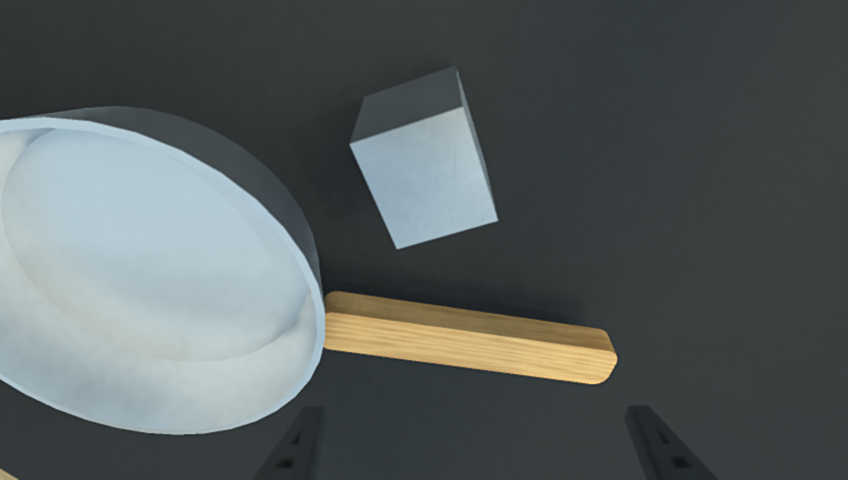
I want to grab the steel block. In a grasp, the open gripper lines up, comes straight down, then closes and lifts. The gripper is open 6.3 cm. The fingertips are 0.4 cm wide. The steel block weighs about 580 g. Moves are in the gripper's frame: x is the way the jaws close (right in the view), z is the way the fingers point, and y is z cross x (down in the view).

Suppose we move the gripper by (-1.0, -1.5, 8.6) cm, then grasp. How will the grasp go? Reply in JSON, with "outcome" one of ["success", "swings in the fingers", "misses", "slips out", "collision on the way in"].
{"outcome": "success"}
